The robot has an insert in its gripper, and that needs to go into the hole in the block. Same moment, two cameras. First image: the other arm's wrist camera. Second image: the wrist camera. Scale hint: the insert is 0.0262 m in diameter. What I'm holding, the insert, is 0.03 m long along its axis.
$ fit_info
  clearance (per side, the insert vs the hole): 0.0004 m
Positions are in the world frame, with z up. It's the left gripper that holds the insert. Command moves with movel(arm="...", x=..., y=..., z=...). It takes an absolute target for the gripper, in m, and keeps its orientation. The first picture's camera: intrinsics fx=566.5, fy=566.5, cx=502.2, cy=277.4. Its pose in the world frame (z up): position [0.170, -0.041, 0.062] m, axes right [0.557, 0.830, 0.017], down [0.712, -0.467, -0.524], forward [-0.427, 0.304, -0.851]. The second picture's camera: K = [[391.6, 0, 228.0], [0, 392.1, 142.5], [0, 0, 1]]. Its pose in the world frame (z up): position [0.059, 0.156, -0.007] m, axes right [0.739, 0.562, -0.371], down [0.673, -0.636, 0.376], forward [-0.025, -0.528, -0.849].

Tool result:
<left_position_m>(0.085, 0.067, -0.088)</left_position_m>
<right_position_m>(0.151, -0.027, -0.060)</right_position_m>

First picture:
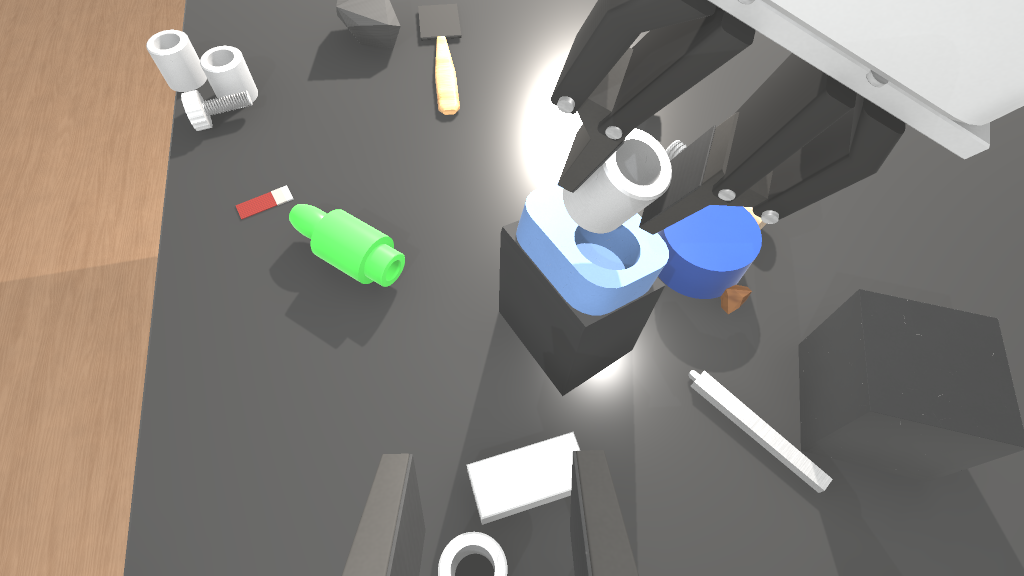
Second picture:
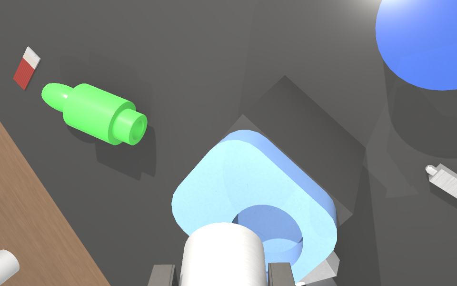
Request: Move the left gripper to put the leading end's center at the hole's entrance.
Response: movel(arm="left", x=0.095, y=0.069, z=-0.105)
